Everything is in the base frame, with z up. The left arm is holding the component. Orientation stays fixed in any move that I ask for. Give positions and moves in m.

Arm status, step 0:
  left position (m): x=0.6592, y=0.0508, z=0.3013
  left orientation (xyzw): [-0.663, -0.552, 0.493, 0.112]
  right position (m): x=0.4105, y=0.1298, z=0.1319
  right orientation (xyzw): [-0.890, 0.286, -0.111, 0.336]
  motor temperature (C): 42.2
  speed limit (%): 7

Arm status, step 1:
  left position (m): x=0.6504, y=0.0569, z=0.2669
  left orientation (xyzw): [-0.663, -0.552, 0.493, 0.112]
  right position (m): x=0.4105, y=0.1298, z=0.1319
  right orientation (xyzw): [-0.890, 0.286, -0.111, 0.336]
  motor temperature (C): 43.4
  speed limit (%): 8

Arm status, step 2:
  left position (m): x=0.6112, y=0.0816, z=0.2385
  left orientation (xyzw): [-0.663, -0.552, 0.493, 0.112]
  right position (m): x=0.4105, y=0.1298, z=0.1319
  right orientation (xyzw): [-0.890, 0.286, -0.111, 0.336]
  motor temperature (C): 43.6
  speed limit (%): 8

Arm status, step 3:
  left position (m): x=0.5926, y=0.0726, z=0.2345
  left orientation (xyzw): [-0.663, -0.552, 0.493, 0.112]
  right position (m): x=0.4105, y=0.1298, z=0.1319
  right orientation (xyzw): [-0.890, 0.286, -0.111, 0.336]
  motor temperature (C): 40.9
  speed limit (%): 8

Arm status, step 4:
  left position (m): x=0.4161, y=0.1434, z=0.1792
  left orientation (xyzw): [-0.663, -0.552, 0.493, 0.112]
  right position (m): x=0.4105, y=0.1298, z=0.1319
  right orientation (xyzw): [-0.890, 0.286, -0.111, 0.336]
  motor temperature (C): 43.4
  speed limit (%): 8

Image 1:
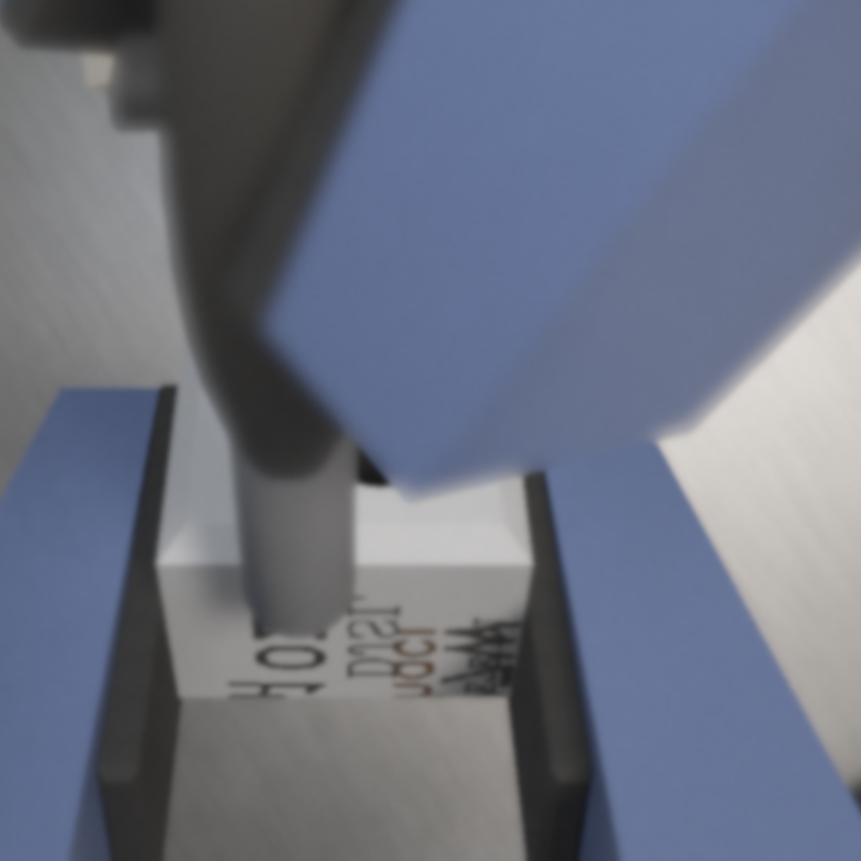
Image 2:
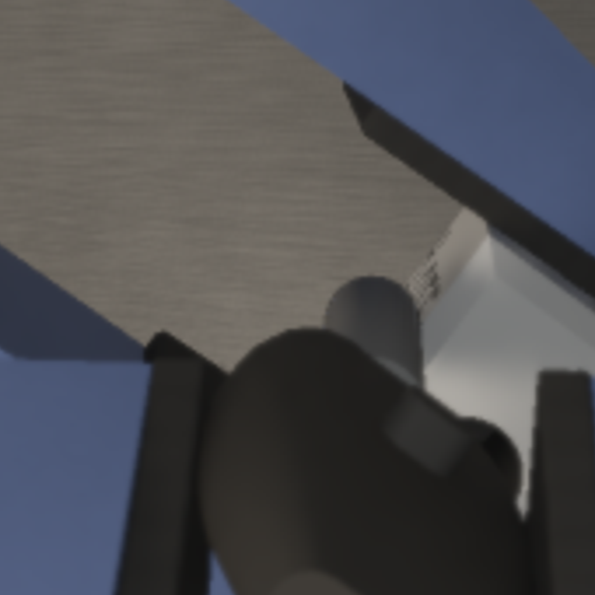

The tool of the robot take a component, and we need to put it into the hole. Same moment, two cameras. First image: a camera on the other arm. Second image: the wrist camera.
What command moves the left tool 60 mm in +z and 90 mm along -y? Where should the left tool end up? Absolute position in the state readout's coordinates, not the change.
x=0.4161, y=0.0534, z=0.2392

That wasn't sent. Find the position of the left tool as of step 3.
x=0.5926, y=0.0726, z=0.2345
